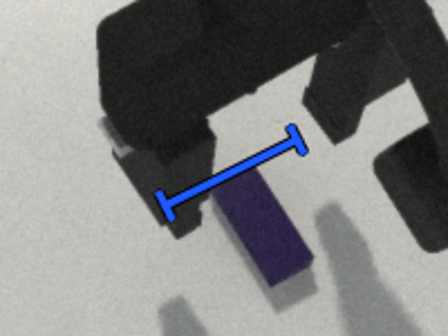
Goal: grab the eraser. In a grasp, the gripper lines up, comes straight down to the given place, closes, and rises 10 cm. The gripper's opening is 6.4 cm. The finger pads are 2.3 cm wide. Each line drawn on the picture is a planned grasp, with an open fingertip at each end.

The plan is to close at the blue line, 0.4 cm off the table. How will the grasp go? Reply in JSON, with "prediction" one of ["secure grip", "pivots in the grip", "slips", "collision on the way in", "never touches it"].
{"prediction": "secure grip"}
